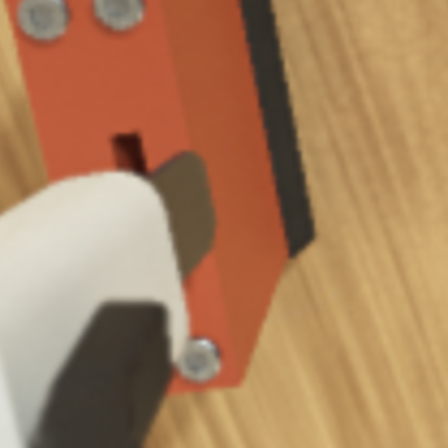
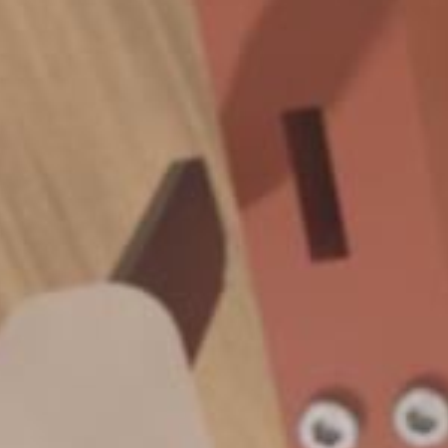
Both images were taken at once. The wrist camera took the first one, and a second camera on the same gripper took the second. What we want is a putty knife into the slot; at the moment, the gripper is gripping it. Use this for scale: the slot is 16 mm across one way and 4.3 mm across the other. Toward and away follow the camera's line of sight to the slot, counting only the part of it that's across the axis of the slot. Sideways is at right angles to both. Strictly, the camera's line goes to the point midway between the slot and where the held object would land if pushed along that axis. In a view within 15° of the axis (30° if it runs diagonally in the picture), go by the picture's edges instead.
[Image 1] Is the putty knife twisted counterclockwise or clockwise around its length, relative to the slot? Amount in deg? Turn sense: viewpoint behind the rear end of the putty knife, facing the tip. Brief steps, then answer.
Across its tip, its midline runs from (200, 159) to (213, 221)
Matched to the slot, that would run from (201, 159) to (212, 221)
So it's rolled about 2° counterclockwise
Answer: counterclockwise, 2°

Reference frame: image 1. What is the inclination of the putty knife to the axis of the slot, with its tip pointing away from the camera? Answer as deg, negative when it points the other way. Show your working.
Tip at (207, 190)
50 mm back along its center line: (117, 270)
If it were straight, that would be at (132, 329)
The difference has a component of 41.8 px closer to the camera
At about 8.31 px/mm, that's 41.8 / 8.31 = 5.0 mm
Its rear end leans asin(5.0 / 50) = 6° that way, so its tip points farther from the camera
Answer: 6

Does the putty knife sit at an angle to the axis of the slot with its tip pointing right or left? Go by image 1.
right

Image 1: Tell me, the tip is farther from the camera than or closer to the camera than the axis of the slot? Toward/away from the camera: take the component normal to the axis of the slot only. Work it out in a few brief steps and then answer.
Image 1: tip at (207, 190), slot at (136, 188)
Image 2: tip at (211, 197), slot at (315, 185)
Let g be the gap along the axis, d the offset away from image 1's camera, and s the offset to the right in image 1
s ≈ 8.4 mm
In image 1 it looks -5.0 mm out along the axis: 0.37 g + 0.93 d - 0.04 s = -5.0
In image 2 it looks 7.6 mm out along the axis: 0.25 g - 0.96 d + 0.11 s = 7.6
Solving: g = 2.9 mm, d = -6.2 mm
Answer: closer
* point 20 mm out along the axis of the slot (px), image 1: (105, 236)
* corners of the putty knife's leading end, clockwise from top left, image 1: (197, 160), (204, 159), (217, 221), (210, 222)
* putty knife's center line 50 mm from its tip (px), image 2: (118, 399)
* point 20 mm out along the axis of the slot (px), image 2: (284, 226)
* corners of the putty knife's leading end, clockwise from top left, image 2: (195, 157), (204, 156), (226, 236), (218, 238)
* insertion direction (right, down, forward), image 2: [0.02, -0.37, 0.93]
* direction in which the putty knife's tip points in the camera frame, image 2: [0.00, -0.49, 0.87]
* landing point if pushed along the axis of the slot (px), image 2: (216, 192)
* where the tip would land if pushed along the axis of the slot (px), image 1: (210, 184)
